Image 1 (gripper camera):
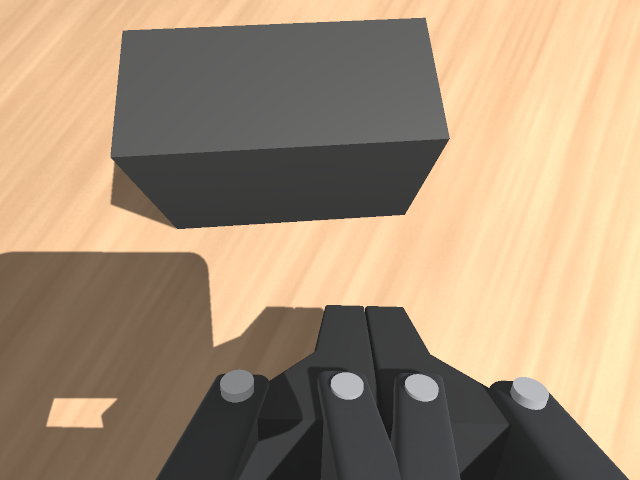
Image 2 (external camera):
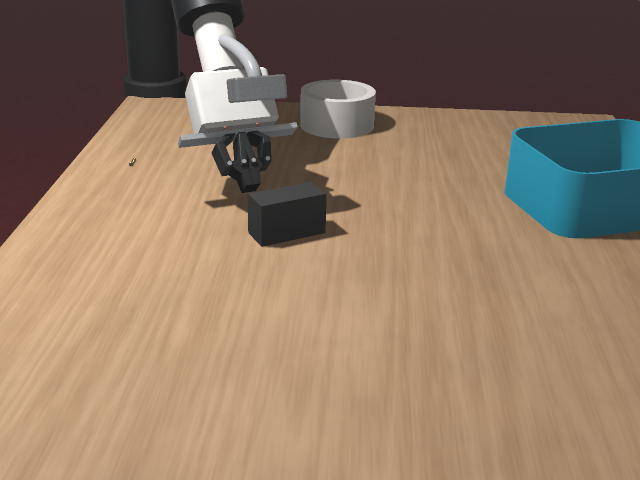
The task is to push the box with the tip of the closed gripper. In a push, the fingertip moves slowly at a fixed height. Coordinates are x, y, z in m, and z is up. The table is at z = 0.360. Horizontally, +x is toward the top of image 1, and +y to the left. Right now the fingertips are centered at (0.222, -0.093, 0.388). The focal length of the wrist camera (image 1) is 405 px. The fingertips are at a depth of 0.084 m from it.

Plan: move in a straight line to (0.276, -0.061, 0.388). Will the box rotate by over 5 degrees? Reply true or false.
true

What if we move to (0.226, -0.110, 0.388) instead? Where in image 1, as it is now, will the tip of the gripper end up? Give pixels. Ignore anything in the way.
(441, 336)

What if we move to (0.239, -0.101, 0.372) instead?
(381, 289)
